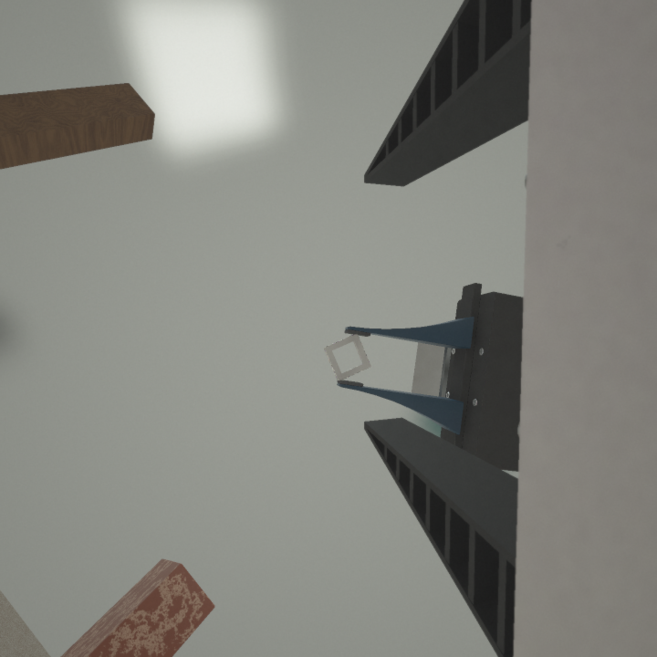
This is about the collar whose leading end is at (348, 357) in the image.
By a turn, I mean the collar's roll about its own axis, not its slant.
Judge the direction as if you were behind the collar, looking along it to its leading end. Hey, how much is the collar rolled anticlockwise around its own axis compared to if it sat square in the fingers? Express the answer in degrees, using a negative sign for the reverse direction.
-32
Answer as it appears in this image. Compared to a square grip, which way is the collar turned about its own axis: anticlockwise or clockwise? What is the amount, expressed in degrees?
Anticlockwise, 32°
